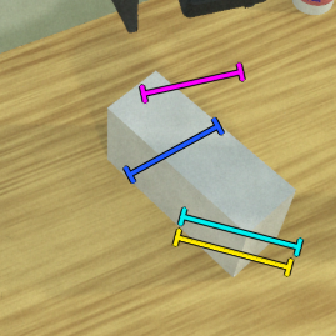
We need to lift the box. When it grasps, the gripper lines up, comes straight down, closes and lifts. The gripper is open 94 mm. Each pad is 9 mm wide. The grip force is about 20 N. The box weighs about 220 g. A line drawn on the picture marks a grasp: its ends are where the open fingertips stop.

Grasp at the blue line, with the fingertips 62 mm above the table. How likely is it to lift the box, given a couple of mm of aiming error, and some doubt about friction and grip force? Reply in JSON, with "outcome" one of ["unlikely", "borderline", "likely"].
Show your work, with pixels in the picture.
Open fingertips: [129, 174] and [217, 126]
Way in: clear.
The fingers overlap it by 28 mm from their tips.
Width at the pads: 61 mm
Once gripped, the pads press on it about 10° from head-on.
Weight: about 220 g
Center of mass: [194, 173], 21 mm horizontally from the middle of where it's gripped
The pads can hold that.
Answer: {"outcome": "likely"}
